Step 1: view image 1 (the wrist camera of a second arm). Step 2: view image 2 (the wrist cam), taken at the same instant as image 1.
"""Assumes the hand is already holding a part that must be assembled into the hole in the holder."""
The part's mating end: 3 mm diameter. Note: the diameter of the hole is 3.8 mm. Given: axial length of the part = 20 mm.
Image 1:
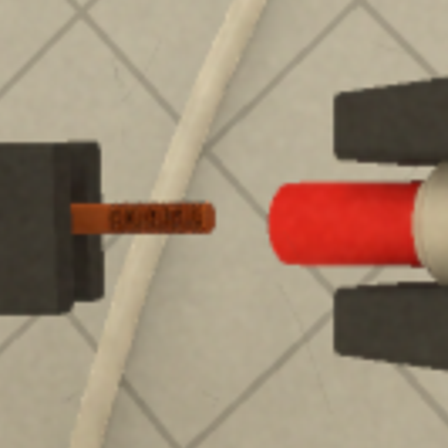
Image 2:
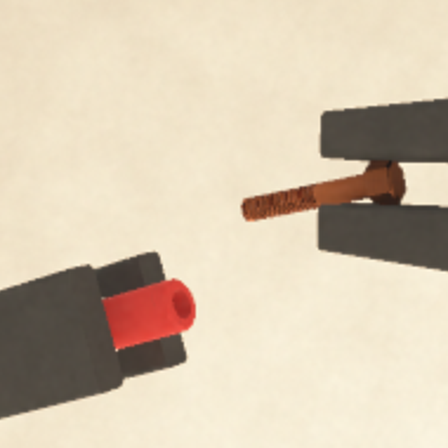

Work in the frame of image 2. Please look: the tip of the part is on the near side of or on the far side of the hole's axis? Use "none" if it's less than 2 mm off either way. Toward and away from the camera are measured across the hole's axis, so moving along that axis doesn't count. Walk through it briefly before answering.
Image 2: leading end at (247, 210), hole at (181, 304)
Image 1: leading end at (209, 218), hole at (284, 224)
Let g be the gap along the axis, d the offset away from image 2's camera, and s the offset downward in image 2
s ≈ -8.6 mm
In image 2 it looks 10.4 mm out along the axis: 0.83 g + 0.56 d + 0.02 s = 10.4
In image 1 it looks -0.5 mm across the axis (down is positive): -1.0 d - 0.04 s = -0.5
Solving: g = 12.2 mm, d = 0.8 mm
=> none
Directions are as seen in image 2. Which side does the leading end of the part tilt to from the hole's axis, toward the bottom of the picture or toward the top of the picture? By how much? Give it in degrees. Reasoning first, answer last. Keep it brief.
Leading end at (247, 210)
10 mm back along its center line: (320, 195)
If it were straight, that would be at (319, 186)
The difference has a component of 8.5 px toward the bottom of the picture
At about 8.69 px/mm, that's 8.5 / 8.69 = 1.0 mm
Its rear end leans asin(1.0 / 10) = 6° that way, so its leading end points toward the top of the picture
=> 6° up
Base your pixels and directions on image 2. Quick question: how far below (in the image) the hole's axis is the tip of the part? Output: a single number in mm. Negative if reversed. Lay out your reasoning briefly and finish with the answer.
Leading end at (247, 210), hole at (181, 304)
Gap along the axis ≈ 12.3 mm
Pushed straight in, it lands at (165, 236)
Its miss has a component of 69.4 px toward the top of the picture
Scale that way ≈ 8.03 px/mm
Offset = 69.4 / 8.03 = 8.6 mm
=> -8.6
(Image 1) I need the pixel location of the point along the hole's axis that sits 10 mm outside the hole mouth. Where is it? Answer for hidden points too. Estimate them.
(180, 224)
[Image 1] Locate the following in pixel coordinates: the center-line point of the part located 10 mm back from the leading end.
(112, 218)
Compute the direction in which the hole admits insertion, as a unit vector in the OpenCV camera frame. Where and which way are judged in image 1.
[0.87, 0.00, -0.49]
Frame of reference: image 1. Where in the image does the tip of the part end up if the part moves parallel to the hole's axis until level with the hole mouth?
(331, 217)
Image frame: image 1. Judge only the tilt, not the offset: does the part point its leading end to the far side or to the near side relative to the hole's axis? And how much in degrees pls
6° to the far side
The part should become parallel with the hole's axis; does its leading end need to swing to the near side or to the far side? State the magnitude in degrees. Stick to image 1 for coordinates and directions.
6° to the near side
